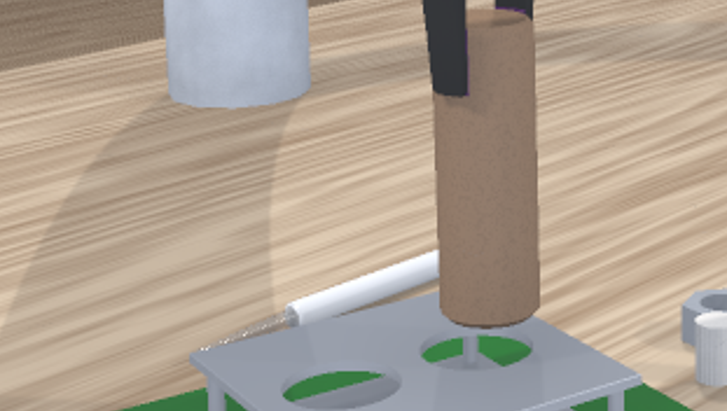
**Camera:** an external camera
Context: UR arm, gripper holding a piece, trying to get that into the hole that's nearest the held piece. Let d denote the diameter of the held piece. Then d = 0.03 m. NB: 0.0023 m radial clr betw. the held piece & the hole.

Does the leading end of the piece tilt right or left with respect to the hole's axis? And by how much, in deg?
0°
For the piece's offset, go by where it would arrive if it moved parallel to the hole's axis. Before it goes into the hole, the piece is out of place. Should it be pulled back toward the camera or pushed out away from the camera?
Pushed out
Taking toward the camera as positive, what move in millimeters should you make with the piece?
-3.1 mm
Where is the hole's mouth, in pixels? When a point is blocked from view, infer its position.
(476, 347)
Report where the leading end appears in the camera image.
(490, 312)
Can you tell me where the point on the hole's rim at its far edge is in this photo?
(476, 326)
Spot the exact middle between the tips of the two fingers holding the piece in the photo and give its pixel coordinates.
(482, 82)
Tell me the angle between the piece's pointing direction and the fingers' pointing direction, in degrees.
0°
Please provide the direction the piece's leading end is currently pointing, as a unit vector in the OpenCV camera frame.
[0.00, 0.98, 0.21]
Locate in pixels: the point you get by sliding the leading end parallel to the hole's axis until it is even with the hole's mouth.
(491, 350)
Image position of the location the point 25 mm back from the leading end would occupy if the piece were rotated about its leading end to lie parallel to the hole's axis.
(488, 233)
